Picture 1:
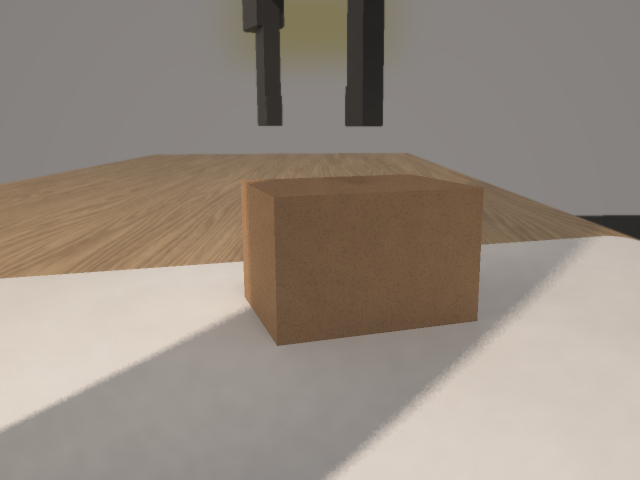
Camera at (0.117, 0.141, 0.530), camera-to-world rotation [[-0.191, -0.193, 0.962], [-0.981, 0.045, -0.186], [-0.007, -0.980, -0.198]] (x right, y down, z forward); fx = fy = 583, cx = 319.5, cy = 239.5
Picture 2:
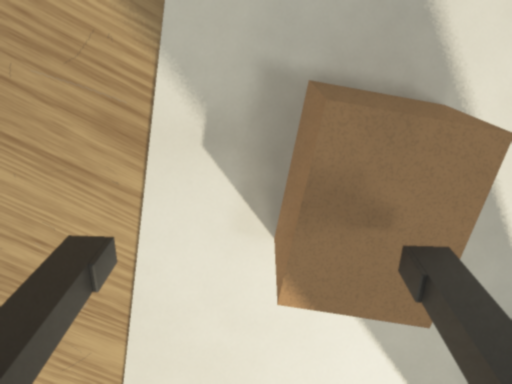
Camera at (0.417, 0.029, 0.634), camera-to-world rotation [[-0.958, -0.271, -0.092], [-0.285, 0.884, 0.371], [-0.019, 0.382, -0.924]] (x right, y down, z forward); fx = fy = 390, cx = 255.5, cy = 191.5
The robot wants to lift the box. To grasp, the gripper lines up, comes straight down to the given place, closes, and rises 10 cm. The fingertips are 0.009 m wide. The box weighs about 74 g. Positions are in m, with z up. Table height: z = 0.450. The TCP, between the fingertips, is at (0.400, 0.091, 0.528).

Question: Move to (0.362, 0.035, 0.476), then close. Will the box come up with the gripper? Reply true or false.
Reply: false

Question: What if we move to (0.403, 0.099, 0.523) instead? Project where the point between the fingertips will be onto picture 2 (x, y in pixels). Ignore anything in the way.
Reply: (242, 260)

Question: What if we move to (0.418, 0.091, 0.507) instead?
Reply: (209, 209)

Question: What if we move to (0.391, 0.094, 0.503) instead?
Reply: (279, 229)

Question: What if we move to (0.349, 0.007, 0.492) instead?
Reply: (477, 27)

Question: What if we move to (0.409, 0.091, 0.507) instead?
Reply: (234, 215)

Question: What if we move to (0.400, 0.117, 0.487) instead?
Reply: (241, 251)

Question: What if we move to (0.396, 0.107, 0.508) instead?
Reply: (255, 263)
